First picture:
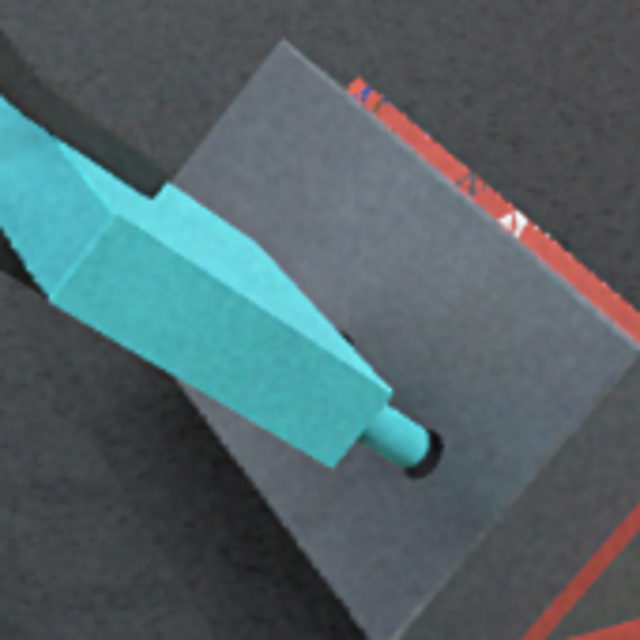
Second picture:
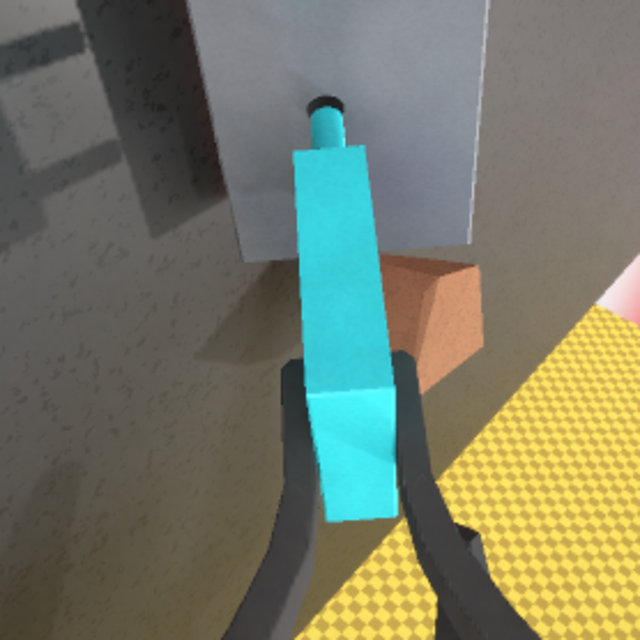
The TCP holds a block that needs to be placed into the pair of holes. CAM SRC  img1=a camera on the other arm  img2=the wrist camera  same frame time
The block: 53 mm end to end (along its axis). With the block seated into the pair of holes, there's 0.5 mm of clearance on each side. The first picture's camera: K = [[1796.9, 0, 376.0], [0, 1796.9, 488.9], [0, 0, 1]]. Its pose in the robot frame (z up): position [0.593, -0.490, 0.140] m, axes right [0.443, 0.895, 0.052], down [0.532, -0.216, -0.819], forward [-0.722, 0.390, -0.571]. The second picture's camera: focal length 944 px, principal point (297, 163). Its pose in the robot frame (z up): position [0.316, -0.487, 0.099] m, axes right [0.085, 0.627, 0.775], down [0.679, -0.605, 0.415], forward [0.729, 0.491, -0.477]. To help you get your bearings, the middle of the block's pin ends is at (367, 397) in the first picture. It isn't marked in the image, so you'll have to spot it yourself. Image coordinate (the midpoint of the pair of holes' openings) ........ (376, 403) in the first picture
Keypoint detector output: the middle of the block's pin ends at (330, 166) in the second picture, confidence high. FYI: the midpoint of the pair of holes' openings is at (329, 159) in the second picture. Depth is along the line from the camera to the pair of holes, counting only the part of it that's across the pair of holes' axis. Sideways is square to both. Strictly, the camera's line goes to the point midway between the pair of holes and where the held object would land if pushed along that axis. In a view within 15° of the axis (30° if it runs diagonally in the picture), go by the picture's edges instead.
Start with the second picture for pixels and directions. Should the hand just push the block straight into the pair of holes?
Yes. It's lined up and straight, so guide it straight in.

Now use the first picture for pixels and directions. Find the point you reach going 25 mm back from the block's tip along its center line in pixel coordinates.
(220, 303)

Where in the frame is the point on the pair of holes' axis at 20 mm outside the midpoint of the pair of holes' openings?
(261, 329)

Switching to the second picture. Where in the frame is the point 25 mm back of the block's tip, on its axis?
(341, 287)

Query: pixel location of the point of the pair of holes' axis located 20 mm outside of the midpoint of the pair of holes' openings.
(338, 252)

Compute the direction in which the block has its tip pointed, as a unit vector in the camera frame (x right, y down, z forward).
[-0.04, -0.73, 0.68]

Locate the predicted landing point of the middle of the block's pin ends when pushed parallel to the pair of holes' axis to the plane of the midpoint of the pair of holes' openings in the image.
(329, 159)

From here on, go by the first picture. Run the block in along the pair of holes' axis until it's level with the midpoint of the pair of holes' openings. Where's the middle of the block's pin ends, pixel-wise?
(376, 403)
